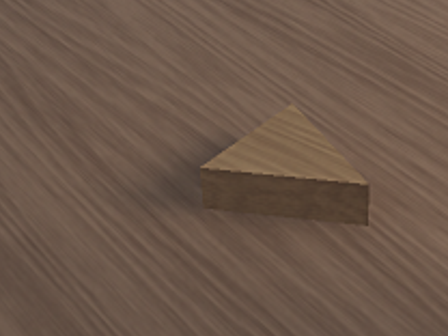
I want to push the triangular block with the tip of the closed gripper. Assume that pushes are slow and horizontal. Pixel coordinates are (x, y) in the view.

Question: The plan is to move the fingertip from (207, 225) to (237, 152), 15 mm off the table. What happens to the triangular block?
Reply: It slides, and turns clockwise by about 40° (seen from above).
